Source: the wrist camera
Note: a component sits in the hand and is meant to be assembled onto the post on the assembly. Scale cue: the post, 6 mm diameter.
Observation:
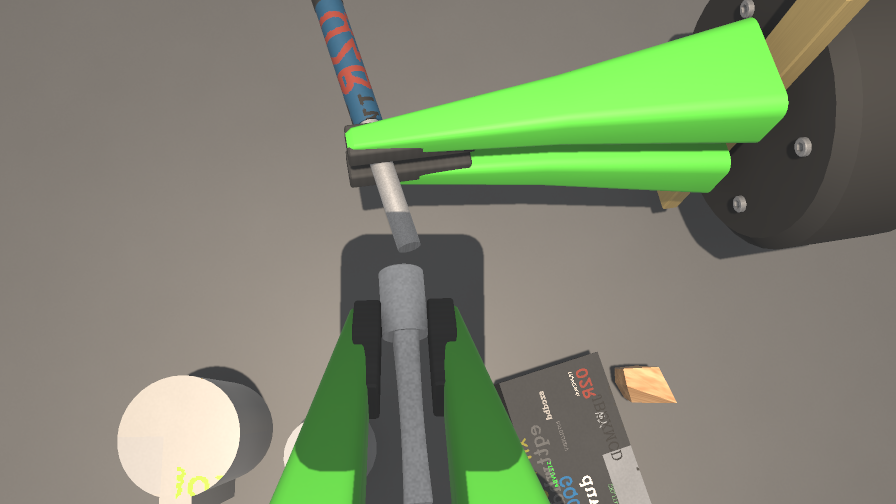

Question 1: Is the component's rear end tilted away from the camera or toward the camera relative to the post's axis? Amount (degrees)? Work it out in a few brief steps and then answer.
If it were straight, the component would be seen about 72° from end-on
It's seen about 67° from end-on
Its rear end leans 72 - 67 = 5° toward the camera, so its leading end points away from the camera
So: 5° toward
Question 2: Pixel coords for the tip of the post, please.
[409, 247]
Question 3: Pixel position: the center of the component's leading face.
[400, 272]
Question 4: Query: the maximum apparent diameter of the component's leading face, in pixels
44
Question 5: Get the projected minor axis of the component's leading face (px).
17
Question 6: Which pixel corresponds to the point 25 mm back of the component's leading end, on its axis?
[408, 369]
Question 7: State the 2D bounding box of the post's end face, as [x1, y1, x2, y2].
[398, 241, 420, 252]
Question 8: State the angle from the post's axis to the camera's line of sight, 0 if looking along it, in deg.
70
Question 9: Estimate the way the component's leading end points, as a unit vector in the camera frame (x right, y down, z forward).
[-0.09, -0.91, 0.39]
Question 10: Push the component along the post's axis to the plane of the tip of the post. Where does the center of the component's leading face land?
[394, 251]
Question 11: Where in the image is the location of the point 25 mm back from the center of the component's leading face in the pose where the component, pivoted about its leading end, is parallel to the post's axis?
[431, 366]
